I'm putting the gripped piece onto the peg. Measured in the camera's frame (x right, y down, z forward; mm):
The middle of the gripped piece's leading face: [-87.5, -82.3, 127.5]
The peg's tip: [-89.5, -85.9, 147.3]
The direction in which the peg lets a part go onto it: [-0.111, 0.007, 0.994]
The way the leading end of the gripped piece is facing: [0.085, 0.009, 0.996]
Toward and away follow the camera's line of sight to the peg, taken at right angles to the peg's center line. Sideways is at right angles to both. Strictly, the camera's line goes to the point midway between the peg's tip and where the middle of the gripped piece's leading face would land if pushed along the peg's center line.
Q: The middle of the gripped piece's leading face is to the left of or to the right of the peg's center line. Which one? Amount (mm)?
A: left, 3 mm

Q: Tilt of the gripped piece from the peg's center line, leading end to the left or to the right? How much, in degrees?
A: right, 8°

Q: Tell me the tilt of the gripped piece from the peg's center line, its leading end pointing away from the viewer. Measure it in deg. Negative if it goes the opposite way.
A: -7

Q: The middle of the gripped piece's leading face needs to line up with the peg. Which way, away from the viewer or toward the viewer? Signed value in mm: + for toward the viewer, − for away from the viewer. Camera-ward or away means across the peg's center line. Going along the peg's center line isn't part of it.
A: -3
